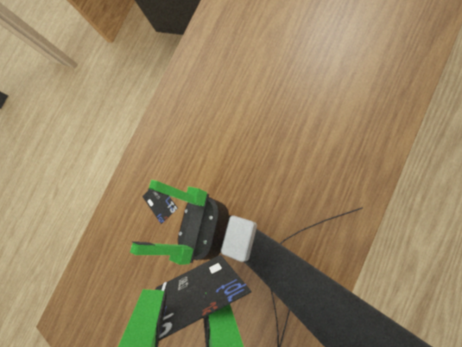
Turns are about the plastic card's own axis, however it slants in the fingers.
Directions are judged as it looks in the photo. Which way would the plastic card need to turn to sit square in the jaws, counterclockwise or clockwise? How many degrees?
Clockwise, 28 degrees
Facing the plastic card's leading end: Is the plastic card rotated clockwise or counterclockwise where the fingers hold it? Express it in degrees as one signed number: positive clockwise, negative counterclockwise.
28
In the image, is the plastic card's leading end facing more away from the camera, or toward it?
Away
